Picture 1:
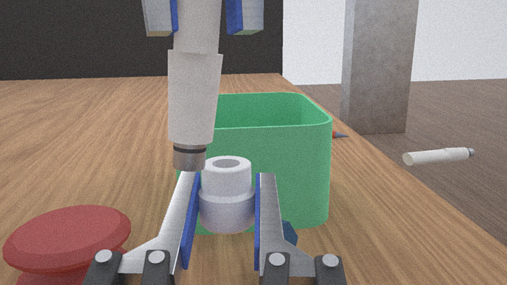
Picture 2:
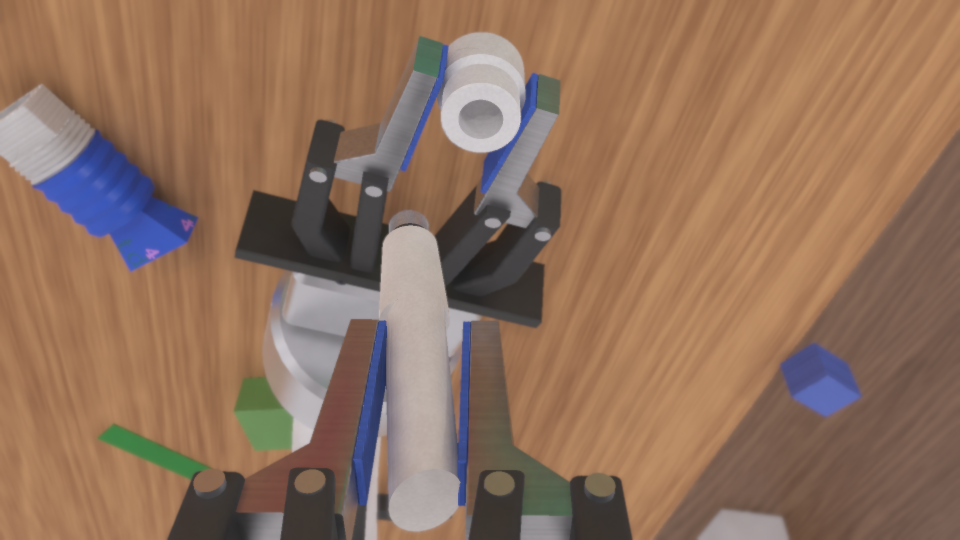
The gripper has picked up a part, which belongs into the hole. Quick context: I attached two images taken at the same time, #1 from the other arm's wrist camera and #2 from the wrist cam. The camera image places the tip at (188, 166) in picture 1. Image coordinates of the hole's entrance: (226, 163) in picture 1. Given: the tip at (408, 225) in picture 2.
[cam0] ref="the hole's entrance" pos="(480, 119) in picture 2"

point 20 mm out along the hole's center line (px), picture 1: (224, 109)
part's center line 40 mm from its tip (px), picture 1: (197, 24)
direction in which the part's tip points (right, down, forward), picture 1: [-0.10, 0.97, 0.23]
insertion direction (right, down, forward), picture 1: [0.01, 0.96, 0.28]
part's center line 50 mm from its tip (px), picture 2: (418, 386)
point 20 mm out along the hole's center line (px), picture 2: (480, 170)
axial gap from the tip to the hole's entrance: 8.7 mm
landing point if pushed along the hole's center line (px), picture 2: (411, 203)
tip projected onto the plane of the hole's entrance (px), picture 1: (190, 194)

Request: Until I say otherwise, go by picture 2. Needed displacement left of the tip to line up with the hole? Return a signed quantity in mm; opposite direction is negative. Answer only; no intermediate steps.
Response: -14.9

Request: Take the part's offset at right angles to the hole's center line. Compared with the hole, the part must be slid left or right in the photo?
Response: Right

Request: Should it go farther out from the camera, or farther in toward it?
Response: Farther in toward the camera, 25.1 mm.

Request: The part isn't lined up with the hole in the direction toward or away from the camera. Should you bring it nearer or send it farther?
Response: Nearer

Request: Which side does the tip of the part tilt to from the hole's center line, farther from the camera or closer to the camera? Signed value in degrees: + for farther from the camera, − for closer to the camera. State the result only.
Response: 1

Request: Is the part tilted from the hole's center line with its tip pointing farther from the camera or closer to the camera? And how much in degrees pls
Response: farther, 1 deg
